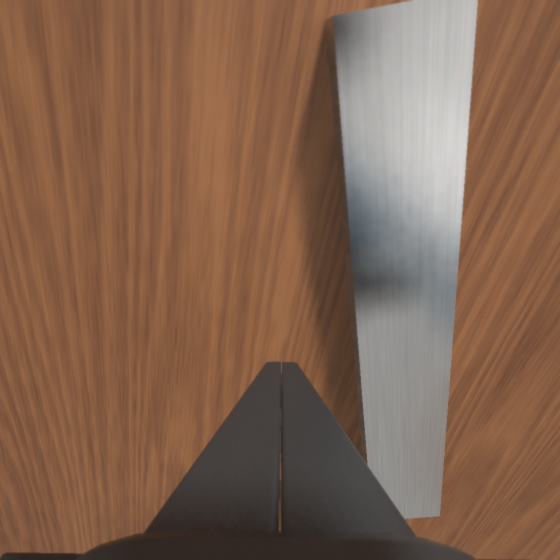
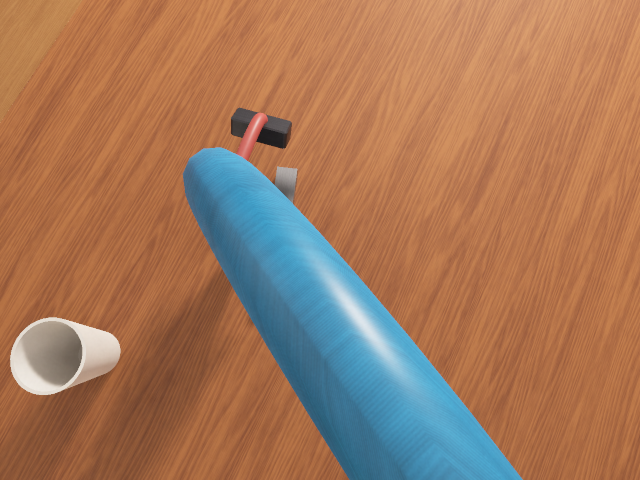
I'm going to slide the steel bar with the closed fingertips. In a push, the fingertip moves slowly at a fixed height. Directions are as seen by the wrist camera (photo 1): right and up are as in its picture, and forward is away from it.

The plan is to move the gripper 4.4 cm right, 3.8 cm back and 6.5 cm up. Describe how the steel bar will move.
It slides, and turns clockwise by about 20° (seen from above).

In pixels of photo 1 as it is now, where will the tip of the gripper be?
[478, 116]

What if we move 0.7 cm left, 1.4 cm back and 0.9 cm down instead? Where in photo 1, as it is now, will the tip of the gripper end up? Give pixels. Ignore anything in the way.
[258, 408]

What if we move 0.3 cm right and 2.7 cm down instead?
[291, 449]
